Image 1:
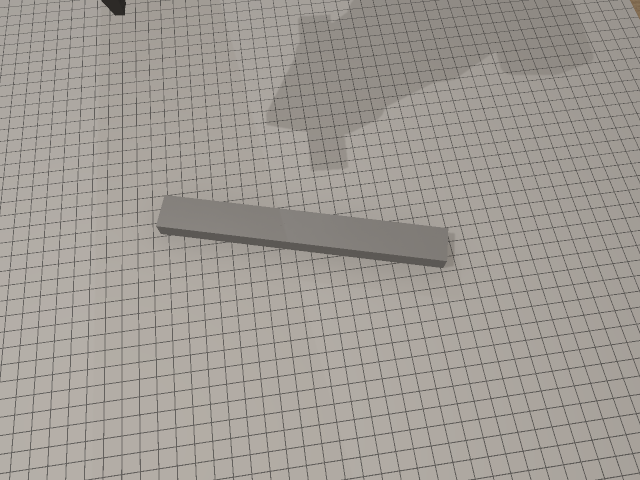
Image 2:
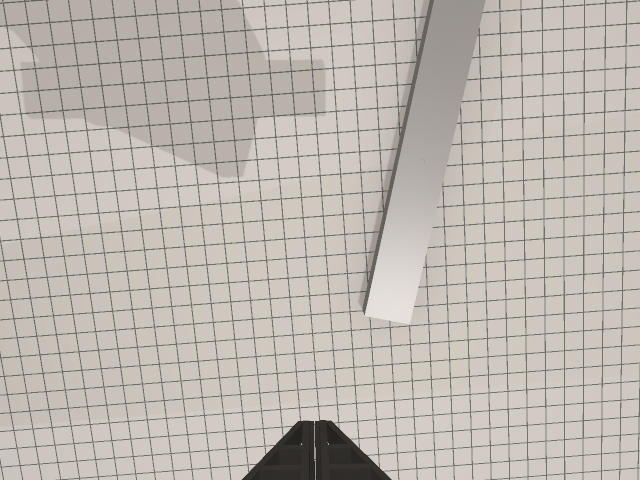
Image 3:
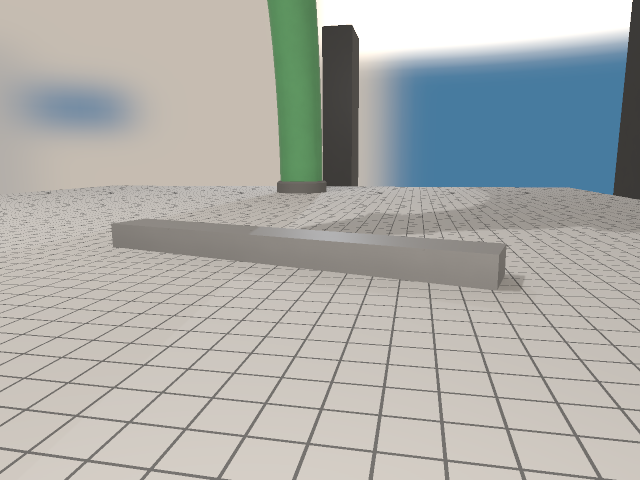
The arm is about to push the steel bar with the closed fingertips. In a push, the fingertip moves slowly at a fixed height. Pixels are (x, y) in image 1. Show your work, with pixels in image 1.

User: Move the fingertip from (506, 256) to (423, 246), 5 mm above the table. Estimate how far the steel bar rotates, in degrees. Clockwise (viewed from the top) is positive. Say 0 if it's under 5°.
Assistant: Center of mass: (302, 231)
The line of the push goes through the center of mass.
That leaves almost no lever to turn it.
Answer: 0
